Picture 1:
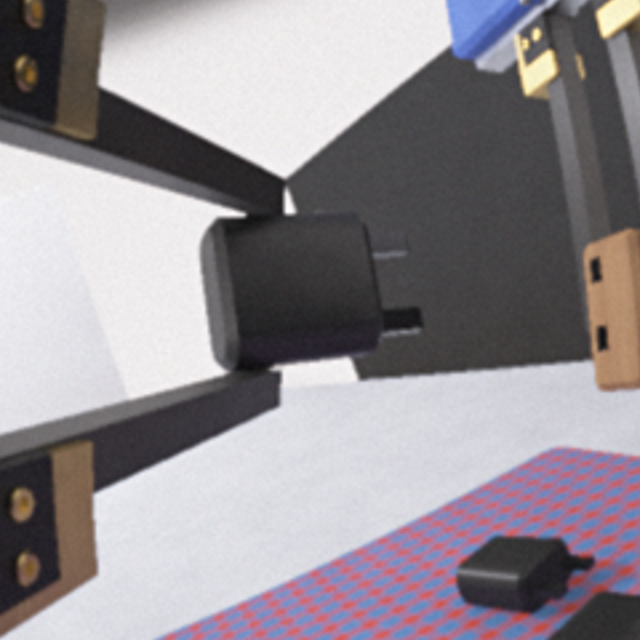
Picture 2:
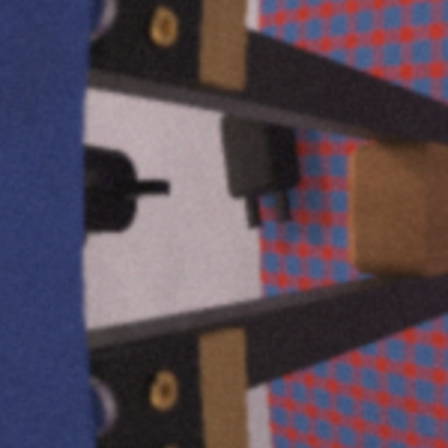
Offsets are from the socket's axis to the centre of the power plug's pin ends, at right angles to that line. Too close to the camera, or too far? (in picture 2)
Too close.

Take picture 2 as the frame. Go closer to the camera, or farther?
Farther.

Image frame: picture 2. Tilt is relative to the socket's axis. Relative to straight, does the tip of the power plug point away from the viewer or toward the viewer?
toward

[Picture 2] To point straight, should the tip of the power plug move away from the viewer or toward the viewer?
away

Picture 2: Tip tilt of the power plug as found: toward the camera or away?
As found, the tip is tilted 6° toward the camera.

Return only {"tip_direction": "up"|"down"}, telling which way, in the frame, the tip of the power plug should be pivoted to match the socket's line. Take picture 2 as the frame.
{"tip_direction": "down"}

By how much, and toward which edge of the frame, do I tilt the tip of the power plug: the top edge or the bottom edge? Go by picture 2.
3° toward the bottom edge

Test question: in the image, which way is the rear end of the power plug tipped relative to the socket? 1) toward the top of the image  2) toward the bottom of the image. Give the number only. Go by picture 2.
2

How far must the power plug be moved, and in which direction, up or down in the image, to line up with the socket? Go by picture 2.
1 mm down
